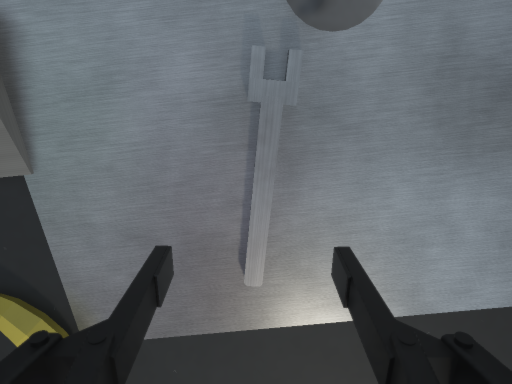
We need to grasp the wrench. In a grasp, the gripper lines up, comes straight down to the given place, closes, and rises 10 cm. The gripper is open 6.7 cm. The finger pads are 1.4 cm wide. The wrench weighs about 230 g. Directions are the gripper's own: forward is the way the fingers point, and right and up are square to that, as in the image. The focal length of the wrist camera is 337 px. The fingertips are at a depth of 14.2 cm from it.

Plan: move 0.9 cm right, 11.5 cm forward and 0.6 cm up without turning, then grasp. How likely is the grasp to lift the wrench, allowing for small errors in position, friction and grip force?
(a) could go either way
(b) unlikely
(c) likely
a
